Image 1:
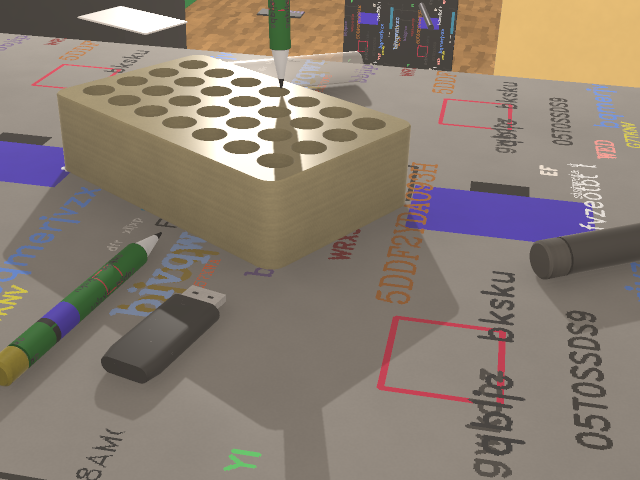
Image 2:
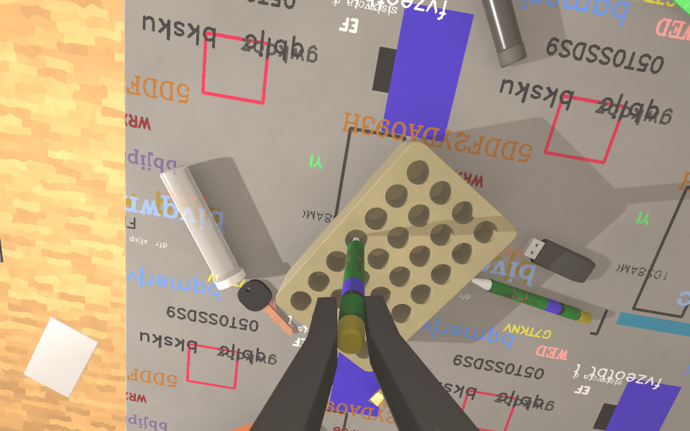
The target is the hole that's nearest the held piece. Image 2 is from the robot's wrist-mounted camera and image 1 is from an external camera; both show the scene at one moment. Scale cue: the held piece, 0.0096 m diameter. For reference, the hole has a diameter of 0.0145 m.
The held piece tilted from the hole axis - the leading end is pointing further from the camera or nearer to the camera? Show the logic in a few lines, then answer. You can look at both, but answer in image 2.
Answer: If it were straight, the held piece would be seen about 18° from end-on
It's seen about 20° from end-on
Its rear end leans 20 - 18 = 2° further from the camera, so its leading end points nearer to the camera
=> Nearer
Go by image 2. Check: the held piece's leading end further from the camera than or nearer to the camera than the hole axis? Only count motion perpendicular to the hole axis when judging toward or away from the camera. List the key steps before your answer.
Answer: Image 2: leading end at (356, 236), hole at (356, 240)
Image 1: leading end at (281, 88), hole at (274, 91)
Let g be the gap along the axis, d the offset away from image 2's camera, and s the offset to the right in image 2
s ≈ 0.0 mm
In image 2 it looks -2.5 mm out along the axis: 0.32 g + 0.95 d = -2.5
In image 1 it looks 1.6 mm out along the axis: 0.95 g + 0.02 d - 0.33 s = 1.6
Solving: g = 1.8 mm, d = -3.2 mm
=> Nearer
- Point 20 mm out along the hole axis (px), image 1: (274, 49)
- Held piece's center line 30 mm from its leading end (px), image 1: (279, 22)
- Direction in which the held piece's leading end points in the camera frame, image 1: [0.01, 0.89, 0.45]
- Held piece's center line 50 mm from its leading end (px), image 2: (354, 272)
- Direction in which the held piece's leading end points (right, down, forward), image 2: [0.05, -0.28, 0.96]
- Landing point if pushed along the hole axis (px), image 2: (356, 235)
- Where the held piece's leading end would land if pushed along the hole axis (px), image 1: (281, 91)
